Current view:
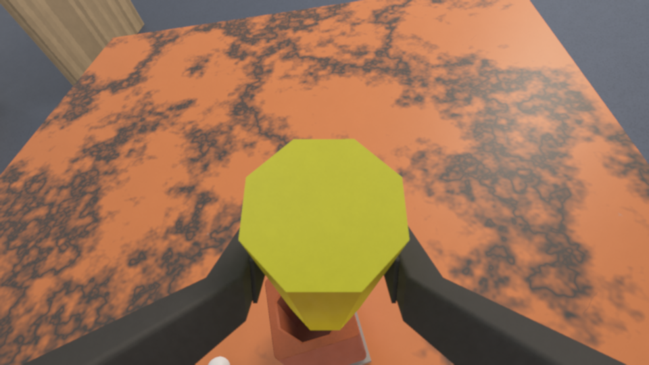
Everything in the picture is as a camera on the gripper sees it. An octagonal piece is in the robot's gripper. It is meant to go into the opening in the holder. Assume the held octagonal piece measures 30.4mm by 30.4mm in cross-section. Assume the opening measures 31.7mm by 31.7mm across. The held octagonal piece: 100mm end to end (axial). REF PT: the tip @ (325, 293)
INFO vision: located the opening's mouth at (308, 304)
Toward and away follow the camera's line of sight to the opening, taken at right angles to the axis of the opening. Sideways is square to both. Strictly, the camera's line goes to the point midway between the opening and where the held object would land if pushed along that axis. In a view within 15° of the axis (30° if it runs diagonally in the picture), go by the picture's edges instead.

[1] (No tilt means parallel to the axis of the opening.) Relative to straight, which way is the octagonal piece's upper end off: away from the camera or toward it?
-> Its upper end is off toward the camera.

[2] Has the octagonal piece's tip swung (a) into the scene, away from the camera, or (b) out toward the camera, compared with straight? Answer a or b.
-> a

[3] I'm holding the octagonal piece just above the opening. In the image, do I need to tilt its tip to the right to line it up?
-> Yes

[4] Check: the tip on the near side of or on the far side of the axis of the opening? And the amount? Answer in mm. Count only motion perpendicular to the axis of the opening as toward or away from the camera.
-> 6 mm to the near side

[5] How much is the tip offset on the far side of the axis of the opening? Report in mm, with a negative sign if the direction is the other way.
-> -6

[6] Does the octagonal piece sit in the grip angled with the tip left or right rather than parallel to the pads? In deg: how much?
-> 0.2° right
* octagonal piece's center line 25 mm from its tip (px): (324, 283)
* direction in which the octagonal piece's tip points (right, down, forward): [0.00, 0.45, 0.89]
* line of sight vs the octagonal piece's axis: 8.8°
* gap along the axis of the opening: 17 mm
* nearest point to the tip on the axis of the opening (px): (301, 292)
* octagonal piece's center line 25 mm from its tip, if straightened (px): (314, 270)
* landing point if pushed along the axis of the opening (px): (330, 306)
